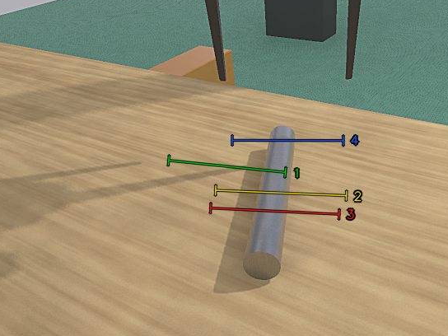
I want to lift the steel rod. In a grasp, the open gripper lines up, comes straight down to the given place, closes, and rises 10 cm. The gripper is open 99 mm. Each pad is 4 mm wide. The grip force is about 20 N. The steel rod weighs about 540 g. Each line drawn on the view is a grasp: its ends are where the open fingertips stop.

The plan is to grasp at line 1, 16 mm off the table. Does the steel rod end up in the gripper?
No.
